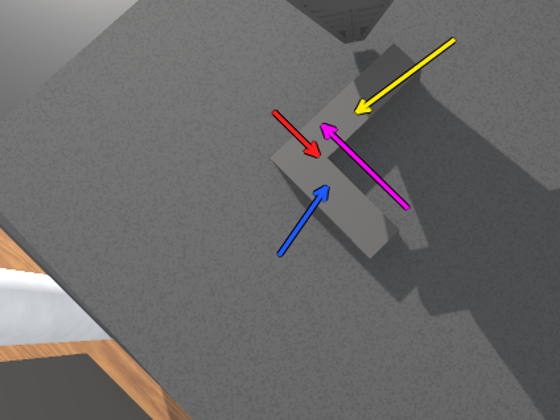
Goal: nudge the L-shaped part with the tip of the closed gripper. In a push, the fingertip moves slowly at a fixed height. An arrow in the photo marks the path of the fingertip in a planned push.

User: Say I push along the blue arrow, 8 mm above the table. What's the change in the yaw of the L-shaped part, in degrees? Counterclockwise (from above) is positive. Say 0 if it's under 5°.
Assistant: 0
